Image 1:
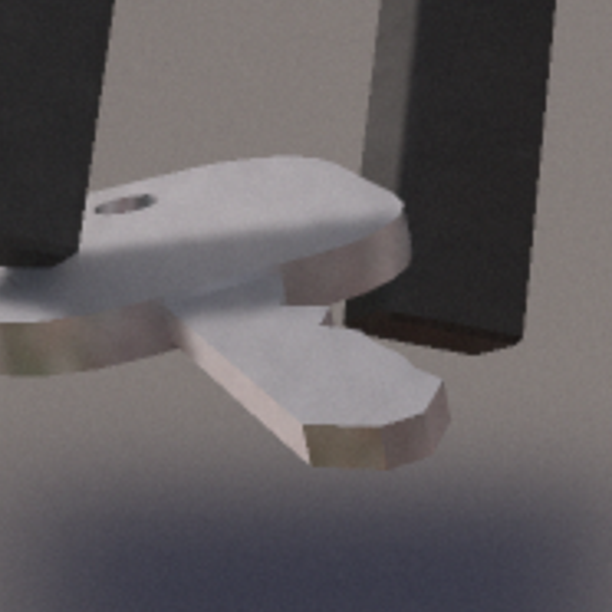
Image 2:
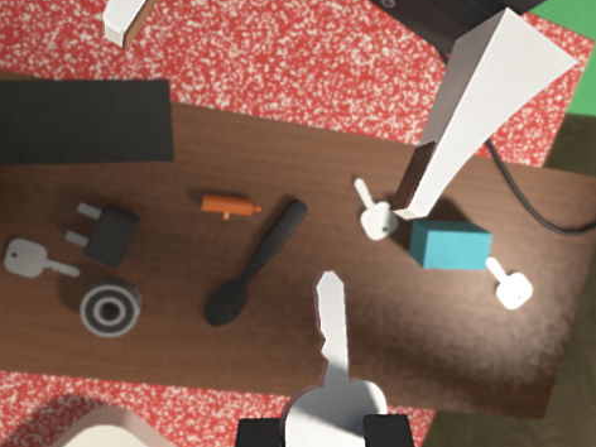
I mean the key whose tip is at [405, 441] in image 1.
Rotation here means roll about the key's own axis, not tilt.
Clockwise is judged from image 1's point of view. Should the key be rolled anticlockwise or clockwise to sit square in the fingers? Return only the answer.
Clockwise
